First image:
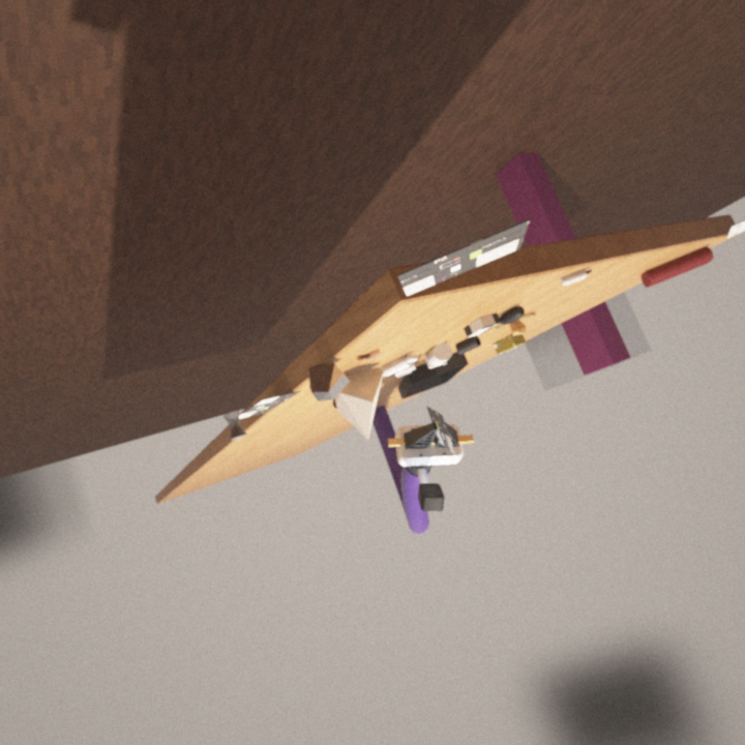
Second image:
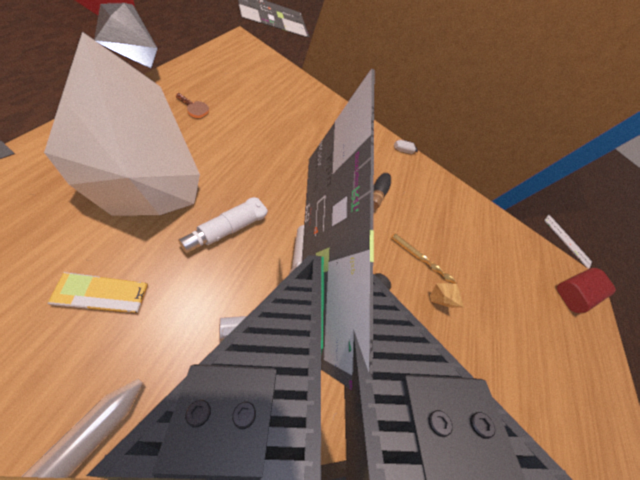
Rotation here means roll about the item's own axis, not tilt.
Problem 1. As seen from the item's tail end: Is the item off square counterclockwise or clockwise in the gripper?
clockwise
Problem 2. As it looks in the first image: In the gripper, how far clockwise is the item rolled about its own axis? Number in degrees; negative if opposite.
-18
